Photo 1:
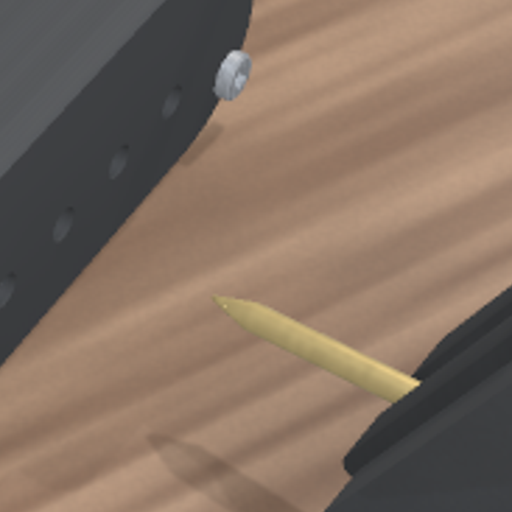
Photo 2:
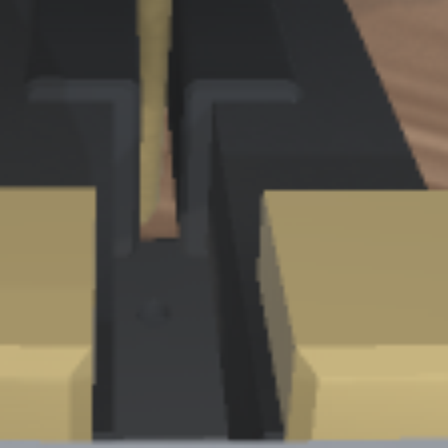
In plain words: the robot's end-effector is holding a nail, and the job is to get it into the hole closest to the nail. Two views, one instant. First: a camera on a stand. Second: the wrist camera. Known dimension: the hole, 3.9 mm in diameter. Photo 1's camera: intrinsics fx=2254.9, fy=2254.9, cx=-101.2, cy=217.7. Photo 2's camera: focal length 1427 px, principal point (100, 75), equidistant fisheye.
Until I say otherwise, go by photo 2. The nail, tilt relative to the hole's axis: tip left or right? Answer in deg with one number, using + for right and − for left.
-3
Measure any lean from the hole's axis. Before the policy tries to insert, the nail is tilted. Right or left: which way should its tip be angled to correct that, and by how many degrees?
Right, 3 degrees
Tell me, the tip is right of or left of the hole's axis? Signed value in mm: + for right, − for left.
-0.5
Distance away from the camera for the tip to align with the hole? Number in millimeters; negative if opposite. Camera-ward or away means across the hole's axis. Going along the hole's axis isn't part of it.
-1.1
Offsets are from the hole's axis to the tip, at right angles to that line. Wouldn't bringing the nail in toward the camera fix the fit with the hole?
Yes
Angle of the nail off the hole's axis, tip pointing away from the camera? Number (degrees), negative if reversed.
3
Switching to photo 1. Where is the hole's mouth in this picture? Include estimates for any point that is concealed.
(63, 224)
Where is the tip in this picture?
(212, 297)
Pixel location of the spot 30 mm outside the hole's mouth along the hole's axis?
(332, 351)
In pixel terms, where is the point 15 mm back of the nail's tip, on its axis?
(347, 363)
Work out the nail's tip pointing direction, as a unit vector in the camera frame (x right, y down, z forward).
[-0.77, -0.40, 0.50]
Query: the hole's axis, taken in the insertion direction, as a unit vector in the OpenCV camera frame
[-0.81, -0.40, 0.43]
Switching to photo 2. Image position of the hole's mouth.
(153, 314)
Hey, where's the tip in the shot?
(143, 223)
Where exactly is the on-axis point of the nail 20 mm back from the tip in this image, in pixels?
(149, 110)
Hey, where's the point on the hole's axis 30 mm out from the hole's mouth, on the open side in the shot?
(144, 154)
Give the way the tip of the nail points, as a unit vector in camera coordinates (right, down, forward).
[0.00, 0.62, 0.79]
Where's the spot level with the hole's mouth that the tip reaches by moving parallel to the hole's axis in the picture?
(149, 306)
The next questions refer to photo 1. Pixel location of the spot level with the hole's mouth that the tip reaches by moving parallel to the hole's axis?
(66, 228)
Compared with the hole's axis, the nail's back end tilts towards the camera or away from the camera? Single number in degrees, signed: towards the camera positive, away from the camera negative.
5
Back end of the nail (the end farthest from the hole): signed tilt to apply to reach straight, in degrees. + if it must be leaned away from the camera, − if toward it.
5°
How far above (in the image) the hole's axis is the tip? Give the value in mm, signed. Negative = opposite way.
-0.2
